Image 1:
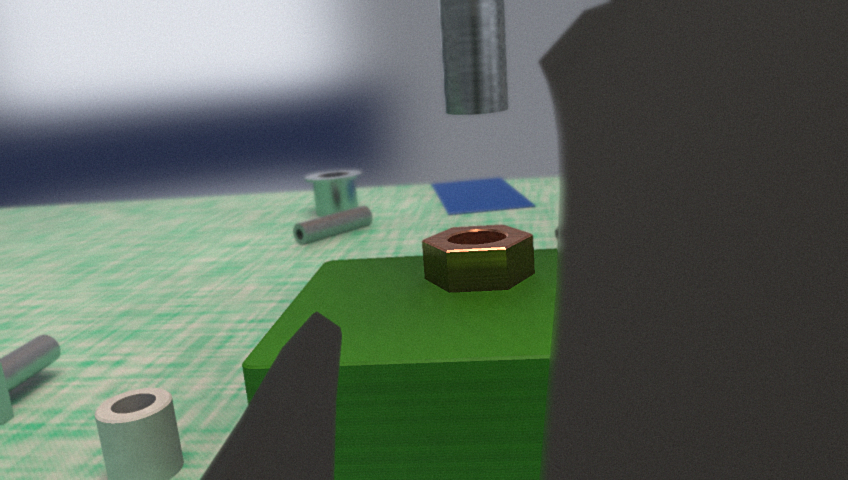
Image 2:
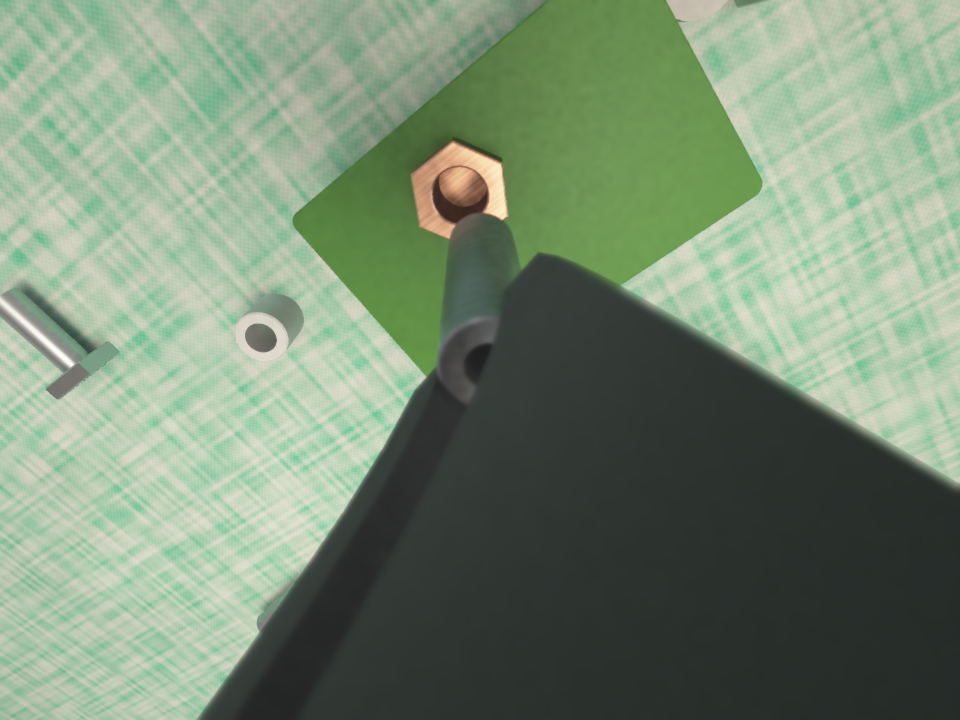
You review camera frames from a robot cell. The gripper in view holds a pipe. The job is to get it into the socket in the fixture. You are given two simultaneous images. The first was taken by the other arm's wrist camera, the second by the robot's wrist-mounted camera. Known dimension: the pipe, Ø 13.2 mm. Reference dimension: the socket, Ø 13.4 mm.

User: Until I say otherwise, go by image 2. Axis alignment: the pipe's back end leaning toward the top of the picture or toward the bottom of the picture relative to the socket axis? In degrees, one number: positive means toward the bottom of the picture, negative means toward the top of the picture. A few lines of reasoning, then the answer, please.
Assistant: Leading end at [481, 245]
30 mm back along its center line: [485, 301]
If it were straight, that would be at [478, 296]
The difference has a component of 5.1 px toward the bottom of the picture
At about 6.08 px/mm, that's 5.1 / 6.08 = 0.8 mm
Its back end leans asin(0.8 / 30) = 2° that way, so its leading end points toward the top of the picture
=> 2
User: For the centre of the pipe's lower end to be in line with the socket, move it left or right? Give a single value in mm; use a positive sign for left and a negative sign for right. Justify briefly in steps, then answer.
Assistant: Leading end at [481, 245], socket at [459, 196]
Gap along the axis ≈ 28.7 mm
Pushed straight in, it lands at [483, 214]
Its miss has a component of 23.4 px right
Scale that way ≈ 4.13 px/mm
Offset = 23.4 / 4.13 = 5.7 mm
=> 5.7
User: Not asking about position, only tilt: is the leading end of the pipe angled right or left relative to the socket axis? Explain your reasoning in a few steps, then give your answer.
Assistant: Leading end at [481, 245]
30 mm back along its center line: [485, 301]
If it were straight, that would be at [478, 296]
The difference has a component of 6.8 px right
At about 6.43 px/mm, that's 6.8 / 6.43 = 1.1 mm
Its back end leans asin(1.1 / 30) = 2° that way, so its leading end points left
=> Left
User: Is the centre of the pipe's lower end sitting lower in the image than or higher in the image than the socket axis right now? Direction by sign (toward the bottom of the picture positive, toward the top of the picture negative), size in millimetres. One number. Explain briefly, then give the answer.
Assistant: Leading end at [481, 245], socket at [459, 196]
Gap along the axis ≈ 28.7 mm
Pushed straight in, it lands at [483, 214]
Its miss has a component of 18.1 px toward the bottom of the picture
Scale that way ≈ 4.18 px/mm
Offset = 18.1 / 4.18 = 4.3 mm
=> 4.3
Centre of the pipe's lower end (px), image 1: [476, 110]
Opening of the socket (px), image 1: [476, 236]
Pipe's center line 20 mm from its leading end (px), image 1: [471, 10]
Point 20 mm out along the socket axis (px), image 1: [471, 148]
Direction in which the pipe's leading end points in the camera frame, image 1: [0.07, 0.96, 0.29]
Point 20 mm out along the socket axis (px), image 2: [455, 214]
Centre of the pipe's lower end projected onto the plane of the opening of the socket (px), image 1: [485, 243]
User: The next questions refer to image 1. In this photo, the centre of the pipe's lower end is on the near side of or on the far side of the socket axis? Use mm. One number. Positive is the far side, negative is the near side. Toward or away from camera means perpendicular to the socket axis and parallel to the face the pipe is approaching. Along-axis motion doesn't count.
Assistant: -6.9
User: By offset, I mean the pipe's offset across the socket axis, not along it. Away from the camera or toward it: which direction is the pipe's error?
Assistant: Toward the camera.
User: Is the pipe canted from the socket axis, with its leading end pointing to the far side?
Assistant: Yes
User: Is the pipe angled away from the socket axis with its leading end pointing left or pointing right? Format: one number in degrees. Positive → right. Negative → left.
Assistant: -1
